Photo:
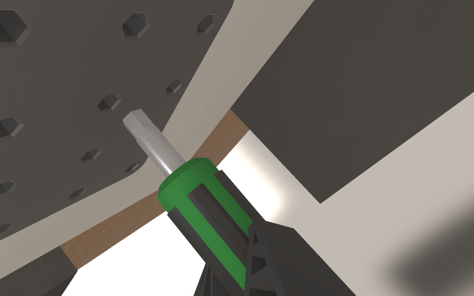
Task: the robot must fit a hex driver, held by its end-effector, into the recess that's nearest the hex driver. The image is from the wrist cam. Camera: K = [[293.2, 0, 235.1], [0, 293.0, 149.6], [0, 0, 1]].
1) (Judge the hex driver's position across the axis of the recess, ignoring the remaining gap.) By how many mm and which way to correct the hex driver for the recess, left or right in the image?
3 mm left
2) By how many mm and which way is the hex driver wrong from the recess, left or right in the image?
3 mm right
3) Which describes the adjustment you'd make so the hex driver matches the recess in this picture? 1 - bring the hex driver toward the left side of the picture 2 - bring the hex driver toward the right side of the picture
1
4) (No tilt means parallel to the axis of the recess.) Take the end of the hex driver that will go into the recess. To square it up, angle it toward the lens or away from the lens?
Away from the lens
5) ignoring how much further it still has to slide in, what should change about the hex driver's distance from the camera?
make it farther
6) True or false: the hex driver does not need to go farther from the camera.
False
